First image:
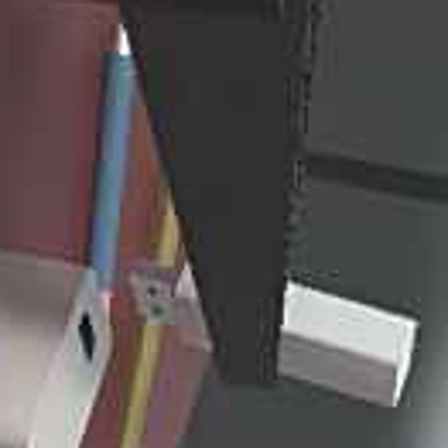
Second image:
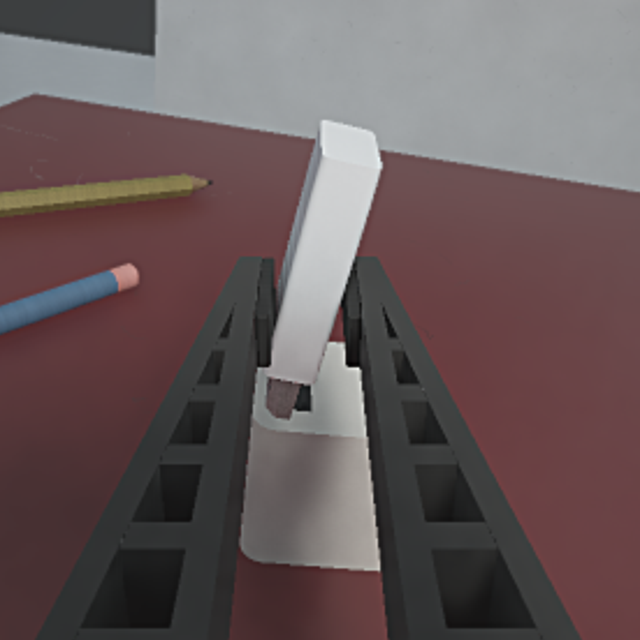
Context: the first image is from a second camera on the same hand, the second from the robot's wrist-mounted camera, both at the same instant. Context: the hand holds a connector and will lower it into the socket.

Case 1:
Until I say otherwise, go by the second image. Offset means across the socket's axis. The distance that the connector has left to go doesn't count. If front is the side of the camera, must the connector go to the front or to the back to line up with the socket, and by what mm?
To the back, 15.9 mm.
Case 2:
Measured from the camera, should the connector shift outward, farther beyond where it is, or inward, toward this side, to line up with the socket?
Outward
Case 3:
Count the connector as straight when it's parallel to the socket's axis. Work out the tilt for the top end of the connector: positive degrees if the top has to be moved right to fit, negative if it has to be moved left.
-7.7°
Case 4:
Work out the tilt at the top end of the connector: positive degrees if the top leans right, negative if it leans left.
+7.7°
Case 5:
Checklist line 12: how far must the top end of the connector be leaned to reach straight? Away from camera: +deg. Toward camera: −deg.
2.1°
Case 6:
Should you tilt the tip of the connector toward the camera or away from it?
toward
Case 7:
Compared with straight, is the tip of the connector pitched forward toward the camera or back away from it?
The tip is pitched back away from the camera.
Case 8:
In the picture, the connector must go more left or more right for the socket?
More right
